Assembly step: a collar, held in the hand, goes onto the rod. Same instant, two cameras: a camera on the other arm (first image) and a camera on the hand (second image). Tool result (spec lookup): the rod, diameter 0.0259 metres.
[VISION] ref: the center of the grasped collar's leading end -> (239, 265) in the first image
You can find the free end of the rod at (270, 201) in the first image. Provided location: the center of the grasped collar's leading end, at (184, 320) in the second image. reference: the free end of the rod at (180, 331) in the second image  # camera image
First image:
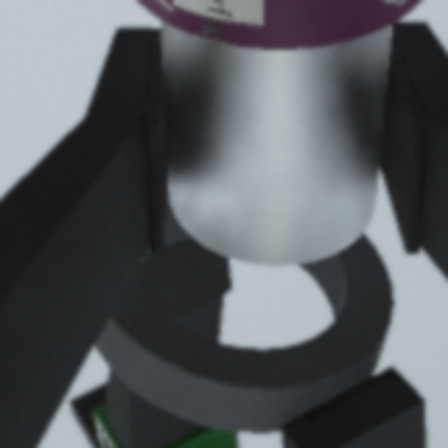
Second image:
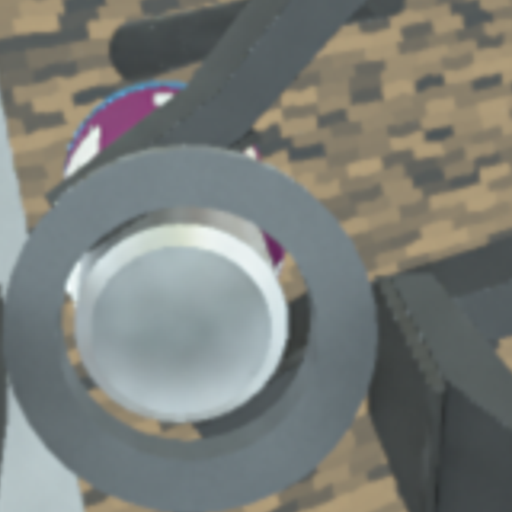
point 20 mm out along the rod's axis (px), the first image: (268, 307)
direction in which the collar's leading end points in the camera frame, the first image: [0.07, -0.84, -0.54]
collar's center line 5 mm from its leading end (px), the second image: (185, 329)
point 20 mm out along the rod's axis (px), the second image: (188, 398)
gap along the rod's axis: 9 mm
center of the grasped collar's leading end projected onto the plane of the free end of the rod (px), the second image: (181, 294)
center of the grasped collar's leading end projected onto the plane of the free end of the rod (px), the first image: (239, 215)
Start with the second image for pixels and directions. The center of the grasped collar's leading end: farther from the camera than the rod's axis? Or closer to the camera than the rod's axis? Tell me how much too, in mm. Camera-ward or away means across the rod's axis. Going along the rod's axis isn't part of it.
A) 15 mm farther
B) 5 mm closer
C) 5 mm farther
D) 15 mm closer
B
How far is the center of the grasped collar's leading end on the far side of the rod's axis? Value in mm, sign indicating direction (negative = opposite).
-5
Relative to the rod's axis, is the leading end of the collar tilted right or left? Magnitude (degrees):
right, 0.8°
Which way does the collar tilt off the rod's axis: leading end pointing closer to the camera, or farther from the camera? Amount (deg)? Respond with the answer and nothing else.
farther, 9.4°
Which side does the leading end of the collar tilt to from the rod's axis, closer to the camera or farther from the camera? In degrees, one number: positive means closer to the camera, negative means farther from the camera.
-9.4
